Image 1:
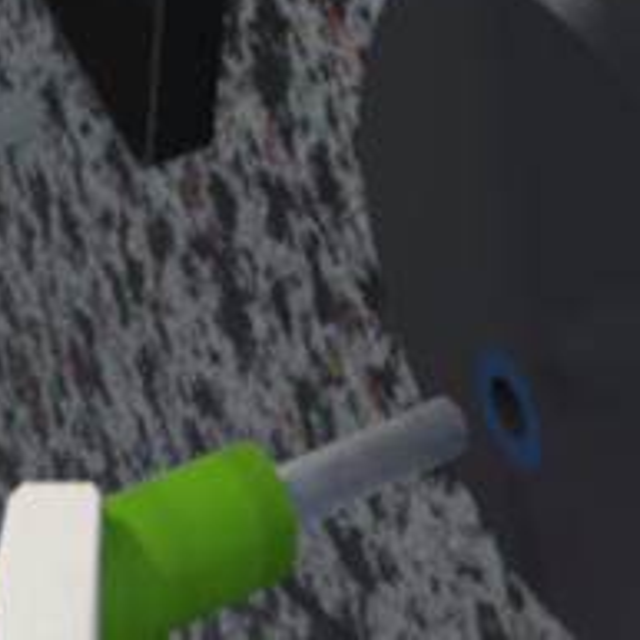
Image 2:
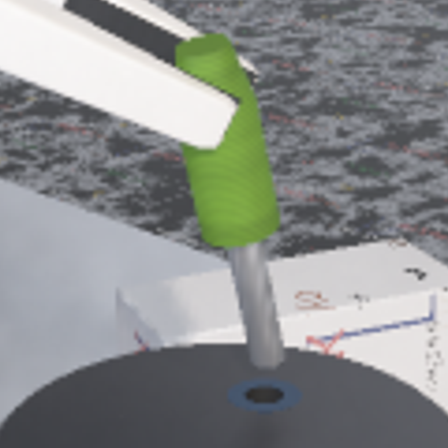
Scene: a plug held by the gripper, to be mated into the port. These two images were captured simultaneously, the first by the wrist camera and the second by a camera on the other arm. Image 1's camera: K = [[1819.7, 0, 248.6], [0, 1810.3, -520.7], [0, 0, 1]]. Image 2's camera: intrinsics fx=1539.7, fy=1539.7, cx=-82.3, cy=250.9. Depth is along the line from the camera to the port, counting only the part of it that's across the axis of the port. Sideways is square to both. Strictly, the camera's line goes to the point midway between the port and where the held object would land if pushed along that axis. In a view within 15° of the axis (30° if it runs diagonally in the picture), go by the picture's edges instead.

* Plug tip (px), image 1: (455, 422)
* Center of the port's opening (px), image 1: (508, 407)
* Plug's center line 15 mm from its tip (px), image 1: (293, 494)
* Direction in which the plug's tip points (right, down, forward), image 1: [0.81, -0.02, 0.59]
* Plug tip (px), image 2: (269, 361)
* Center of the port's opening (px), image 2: (264, 395)
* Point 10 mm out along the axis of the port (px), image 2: (262, 316)
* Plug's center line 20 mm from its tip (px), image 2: (237, 211)
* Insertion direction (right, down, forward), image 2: [0.10, 0.93, 0.35]
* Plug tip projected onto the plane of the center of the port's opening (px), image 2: (270, 395)
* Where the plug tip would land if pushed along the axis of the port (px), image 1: (503, 400)
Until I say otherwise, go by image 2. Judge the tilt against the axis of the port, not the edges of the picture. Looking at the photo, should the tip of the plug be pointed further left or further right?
It should be pointed further left.
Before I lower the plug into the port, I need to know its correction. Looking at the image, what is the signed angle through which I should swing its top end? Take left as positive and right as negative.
-9°
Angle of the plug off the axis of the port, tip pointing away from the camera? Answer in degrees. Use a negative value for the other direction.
8
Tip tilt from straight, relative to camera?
8° away from the camera.
